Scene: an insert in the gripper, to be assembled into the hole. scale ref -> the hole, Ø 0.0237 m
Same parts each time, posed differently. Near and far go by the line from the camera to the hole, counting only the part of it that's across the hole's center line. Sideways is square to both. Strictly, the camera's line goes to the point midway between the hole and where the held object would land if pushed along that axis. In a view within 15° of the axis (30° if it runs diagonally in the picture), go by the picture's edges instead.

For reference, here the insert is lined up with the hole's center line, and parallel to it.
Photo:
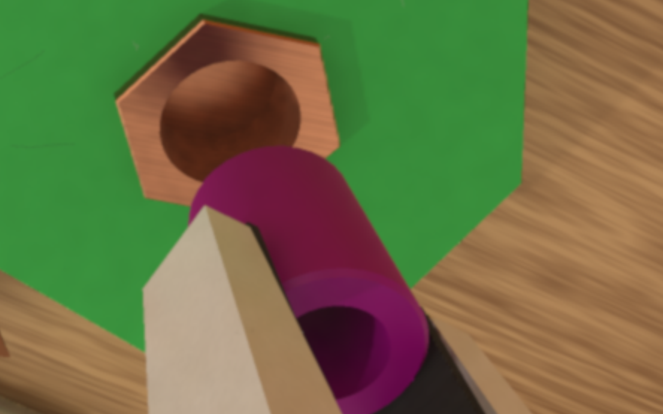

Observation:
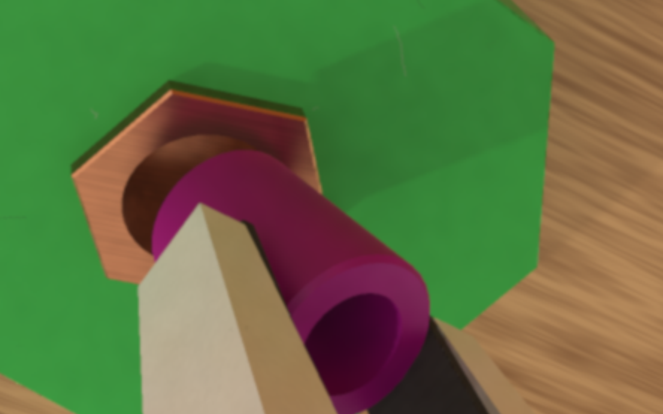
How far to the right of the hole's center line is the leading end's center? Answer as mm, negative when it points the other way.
2.5

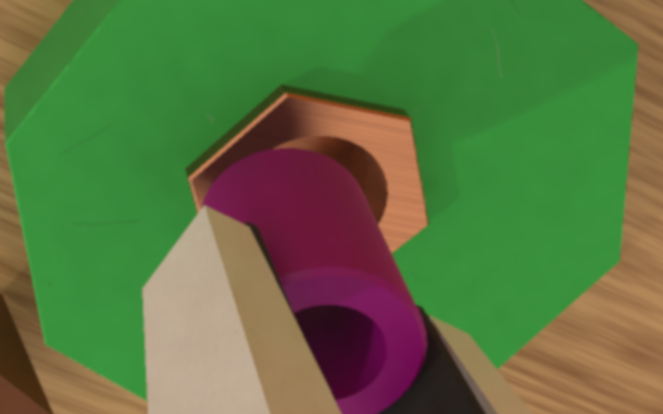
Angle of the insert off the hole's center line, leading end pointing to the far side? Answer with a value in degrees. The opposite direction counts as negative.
3.1
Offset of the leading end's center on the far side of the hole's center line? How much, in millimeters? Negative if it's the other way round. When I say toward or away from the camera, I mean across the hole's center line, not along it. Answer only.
-7.7
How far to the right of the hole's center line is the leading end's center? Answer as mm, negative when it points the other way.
-4.9

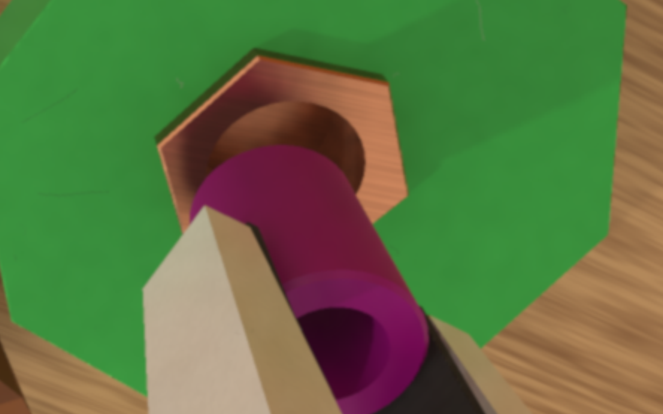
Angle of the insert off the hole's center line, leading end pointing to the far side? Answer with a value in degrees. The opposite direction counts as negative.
-0.3
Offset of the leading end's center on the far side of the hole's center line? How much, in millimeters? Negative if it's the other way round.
0.5
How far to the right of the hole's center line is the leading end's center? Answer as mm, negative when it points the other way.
-4.5

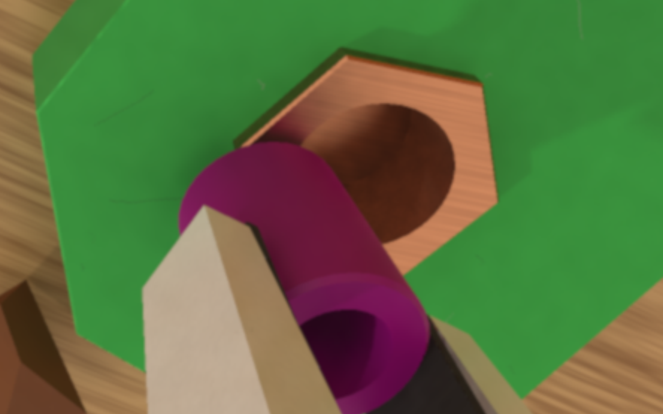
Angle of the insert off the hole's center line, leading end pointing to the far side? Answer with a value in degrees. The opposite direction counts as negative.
-4.5
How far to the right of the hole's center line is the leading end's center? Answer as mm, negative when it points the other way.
-16.0

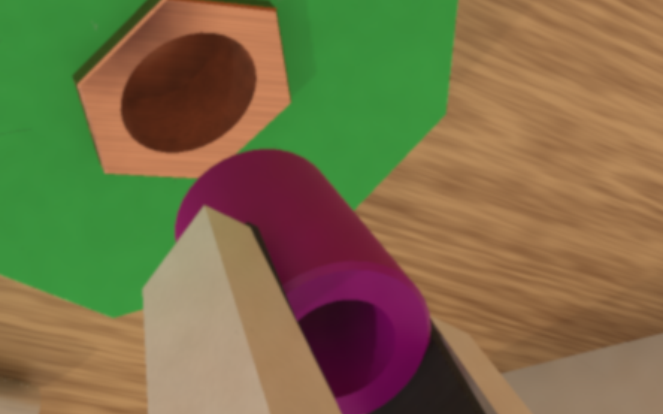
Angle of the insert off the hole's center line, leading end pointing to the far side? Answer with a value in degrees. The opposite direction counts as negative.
11.5
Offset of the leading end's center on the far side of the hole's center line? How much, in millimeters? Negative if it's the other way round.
2.1
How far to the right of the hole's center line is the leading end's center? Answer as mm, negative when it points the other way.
-2.3

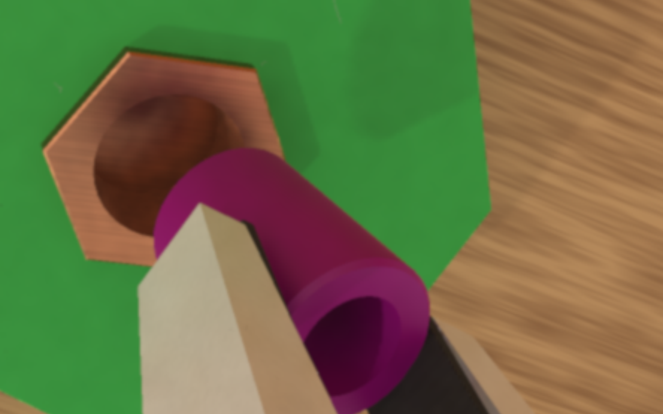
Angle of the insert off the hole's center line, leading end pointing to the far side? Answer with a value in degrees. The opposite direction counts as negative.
-12.1
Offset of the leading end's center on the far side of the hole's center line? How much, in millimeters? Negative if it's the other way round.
5.4
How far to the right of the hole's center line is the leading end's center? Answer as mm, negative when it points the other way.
3.3

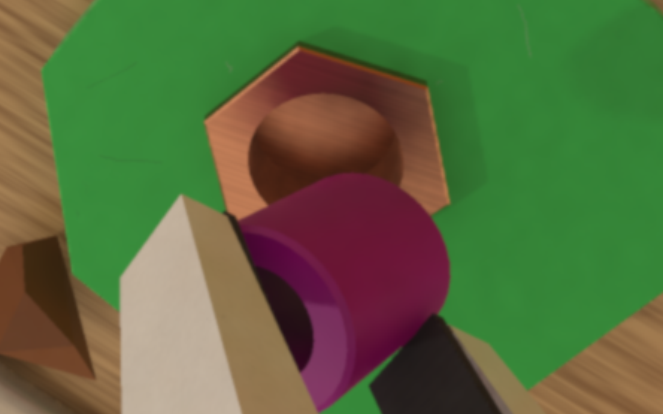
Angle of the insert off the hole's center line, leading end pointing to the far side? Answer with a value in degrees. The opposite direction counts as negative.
12.0
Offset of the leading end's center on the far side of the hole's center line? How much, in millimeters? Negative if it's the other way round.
3.8
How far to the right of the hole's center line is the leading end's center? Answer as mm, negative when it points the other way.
5.0
